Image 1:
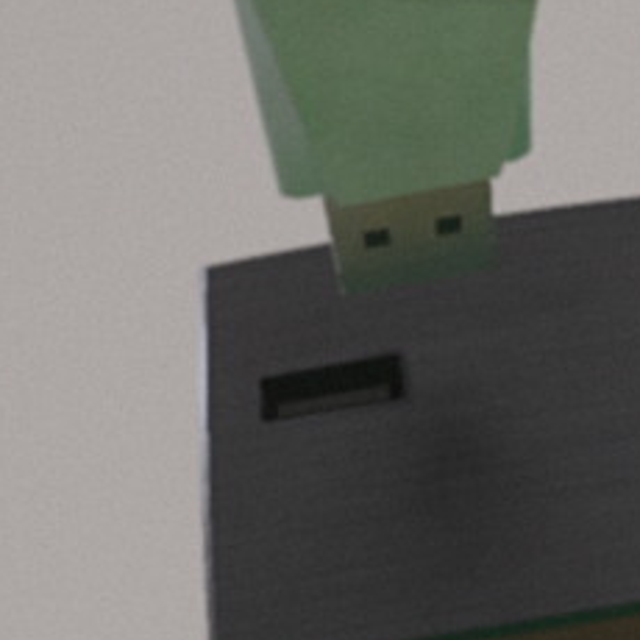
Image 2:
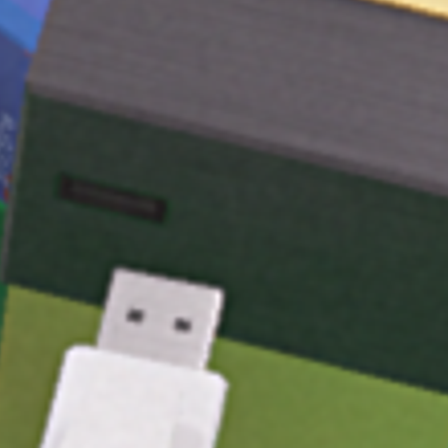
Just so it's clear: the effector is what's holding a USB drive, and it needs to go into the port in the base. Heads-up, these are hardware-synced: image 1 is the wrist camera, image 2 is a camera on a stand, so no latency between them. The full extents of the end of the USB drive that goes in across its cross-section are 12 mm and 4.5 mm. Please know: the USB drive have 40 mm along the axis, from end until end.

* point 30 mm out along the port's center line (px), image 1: (250, 128)
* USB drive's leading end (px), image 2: (168, 290)
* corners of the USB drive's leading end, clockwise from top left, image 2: (116, 268), (222, 289), (219, 312), (113, 291)
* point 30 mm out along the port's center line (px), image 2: (47, 421)

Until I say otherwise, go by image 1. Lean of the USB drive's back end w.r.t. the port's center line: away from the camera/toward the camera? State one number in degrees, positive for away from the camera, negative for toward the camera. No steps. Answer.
2.8
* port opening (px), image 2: (112, 199)
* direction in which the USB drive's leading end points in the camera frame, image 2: [0.26, -0.85, 0.46]

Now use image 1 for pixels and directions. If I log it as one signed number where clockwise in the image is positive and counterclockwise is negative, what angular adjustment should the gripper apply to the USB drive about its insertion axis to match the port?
2.6°

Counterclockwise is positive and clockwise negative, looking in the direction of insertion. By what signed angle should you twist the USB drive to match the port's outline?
-2.6°

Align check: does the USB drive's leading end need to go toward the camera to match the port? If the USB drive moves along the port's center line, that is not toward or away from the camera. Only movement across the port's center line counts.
yes
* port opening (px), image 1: (330, 387)
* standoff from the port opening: 11 mm
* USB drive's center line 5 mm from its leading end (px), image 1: (409, 218)
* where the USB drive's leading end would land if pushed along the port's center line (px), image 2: (191, 207)
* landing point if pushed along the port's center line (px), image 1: (430, 349)
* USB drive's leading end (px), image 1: (415, 263)
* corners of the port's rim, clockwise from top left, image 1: (259, 378), (399, 352), (405, 398), (261, 424)

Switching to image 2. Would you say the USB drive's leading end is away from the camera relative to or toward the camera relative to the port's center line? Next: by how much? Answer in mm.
toward, 3 mm

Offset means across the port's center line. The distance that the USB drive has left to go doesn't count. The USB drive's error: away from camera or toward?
Toward the camera.
